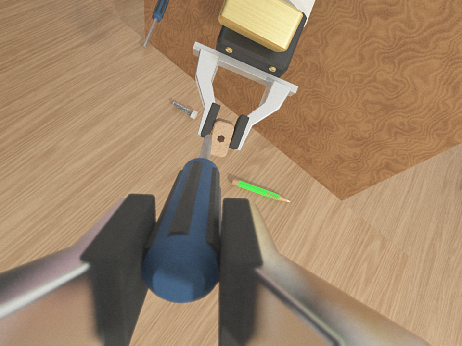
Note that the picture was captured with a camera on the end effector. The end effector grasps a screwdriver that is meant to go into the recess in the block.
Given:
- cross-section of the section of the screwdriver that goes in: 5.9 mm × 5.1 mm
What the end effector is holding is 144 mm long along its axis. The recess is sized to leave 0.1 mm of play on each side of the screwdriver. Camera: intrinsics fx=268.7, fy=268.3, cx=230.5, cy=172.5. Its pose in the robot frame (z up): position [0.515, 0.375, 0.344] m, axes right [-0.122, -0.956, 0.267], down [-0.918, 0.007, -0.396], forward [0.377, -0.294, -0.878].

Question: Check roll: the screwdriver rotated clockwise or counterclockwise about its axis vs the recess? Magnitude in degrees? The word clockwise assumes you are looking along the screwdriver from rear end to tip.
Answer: Hard to tell from this view: probably between 5.0° counterclockwise and 36.0° counterclockwise. A closer look or another angle would help.

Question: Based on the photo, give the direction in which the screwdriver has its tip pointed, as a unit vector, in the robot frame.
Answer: [0.66, -0.24, -0.71]

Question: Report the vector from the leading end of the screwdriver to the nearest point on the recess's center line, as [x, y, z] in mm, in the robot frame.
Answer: [-2.8, -8.8, 0.4]

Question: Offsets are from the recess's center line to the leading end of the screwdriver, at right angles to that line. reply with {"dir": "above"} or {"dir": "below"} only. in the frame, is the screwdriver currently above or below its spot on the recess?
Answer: {"dir": "above"}

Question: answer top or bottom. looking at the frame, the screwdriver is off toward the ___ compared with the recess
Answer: top

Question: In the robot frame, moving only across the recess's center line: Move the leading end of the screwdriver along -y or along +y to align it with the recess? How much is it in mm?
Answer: -y, 8.8 mm

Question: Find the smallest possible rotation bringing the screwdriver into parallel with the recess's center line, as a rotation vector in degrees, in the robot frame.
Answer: [0, 0, 0]

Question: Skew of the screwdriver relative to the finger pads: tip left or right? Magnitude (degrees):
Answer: 0.0°

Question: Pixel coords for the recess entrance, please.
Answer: (220, 138)

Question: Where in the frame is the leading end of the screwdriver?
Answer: (208, 138)

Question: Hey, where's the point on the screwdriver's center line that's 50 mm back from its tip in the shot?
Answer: (204, 157)

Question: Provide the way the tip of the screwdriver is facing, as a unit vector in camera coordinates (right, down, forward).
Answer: [-0.04, -0.33, 0.94]

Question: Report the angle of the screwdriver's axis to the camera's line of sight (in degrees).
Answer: 12.3°

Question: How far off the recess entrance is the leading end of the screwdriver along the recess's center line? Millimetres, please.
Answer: Hard to tell when looking along the axis: probably 1 to 23 mm. A look from the side would settle it.

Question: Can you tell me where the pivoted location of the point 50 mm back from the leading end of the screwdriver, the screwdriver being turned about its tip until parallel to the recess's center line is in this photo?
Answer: (204, 157)

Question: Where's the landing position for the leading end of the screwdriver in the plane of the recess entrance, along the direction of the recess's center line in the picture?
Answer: (208, 135)

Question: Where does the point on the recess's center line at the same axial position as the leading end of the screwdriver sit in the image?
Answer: (220, 141)
